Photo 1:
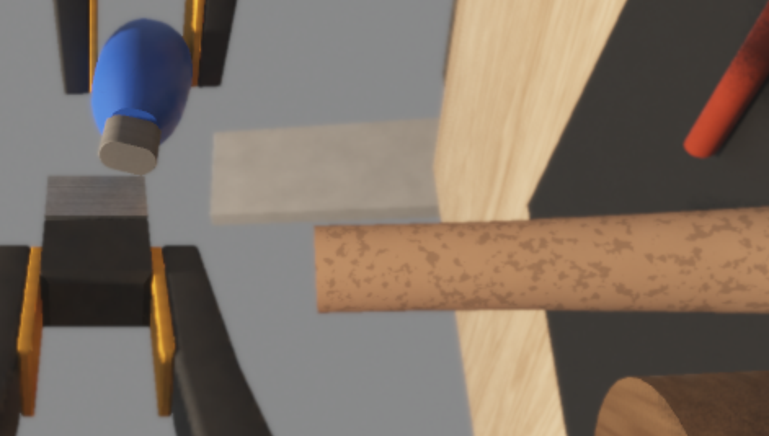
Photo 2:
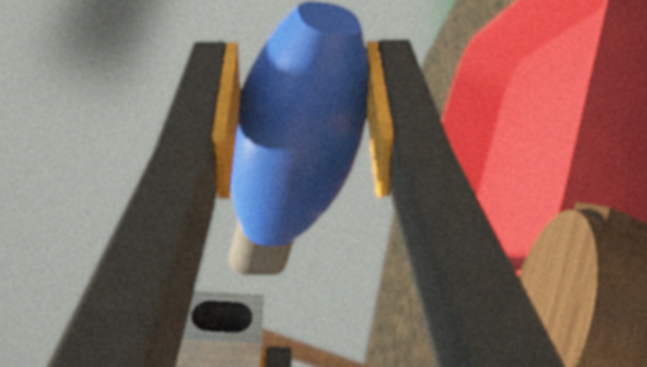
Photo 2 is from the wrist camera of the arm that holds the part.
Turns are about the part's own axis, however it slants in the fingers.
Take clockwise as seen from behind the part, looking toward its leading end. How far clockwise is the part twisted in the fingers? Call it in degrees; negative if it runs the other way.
-11
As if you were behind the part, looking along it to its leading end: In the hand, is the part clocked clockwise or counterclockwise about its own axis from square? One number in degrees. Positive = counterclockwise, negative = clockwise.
11
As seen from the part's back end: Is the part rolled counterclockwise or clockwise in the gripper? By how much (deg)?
counterclockwise, 11 deg
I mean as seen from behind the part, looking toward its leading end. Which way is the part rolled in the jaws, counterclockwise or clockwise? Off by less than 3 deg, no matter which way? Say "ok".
counterclockwise
